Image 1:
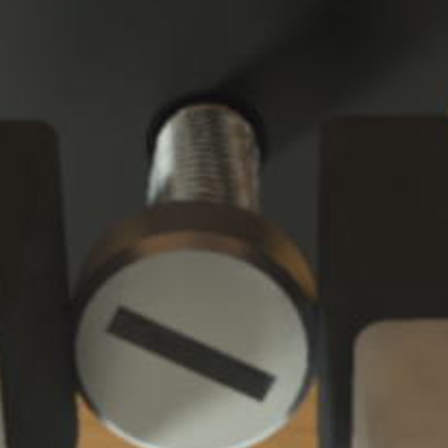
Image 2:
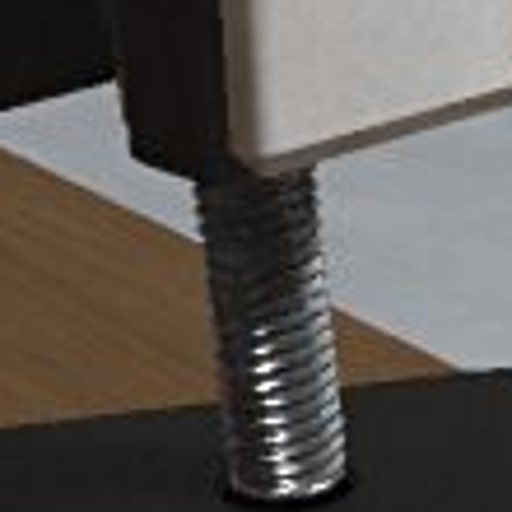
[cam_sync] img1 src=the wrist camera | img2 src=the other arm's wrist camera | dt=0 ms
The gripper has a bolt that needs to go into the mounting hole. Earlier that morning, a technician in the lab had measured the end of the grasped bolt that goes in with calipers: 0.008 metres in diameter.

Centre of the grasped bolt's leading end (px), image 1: x=207, y=148
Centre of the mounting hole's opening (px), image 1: x=207, y=145
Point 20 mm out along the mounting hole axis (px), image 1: x=200, y=277
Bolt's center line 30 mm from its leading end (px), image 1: x=192, y=340
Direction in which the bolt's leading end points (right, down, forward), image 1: [0.02, -0.34, 0.94]
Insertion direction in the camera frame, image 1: [0.01, -0.41, 0.91]
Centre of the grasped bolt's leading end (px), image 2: x=287, y=475
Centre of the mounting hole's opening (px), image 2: x=286, y=481
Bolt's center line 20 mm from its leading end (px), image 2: x=255, y=194
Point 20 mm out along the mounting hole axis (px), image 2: x=270, y=194
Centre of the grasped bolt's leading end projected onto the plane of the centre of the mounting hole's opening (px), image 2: x=288, y=480
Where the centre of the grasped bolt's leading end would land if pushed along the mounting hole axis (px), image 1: x=207, y=146

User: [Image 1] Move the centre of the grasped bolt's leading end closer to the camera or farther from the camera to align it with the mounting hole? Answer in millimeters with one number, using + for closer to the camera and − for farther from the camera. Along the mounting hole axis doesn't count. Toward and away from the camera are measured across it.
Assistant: 0.1

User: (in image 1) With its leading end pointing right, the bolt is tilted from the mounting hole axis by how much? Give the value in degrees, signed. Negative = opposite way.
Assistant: 1

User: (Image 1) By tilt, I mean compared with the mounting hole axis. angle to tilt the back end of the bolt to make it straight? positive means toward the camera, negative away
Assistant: -4°

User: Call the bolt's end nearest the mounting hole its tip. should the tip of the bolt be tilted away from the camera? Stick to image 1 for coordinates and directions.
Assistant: no

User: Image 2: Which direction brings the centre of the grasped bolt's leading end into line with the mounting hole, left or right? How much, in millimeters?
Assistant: Left, 0.1 mm
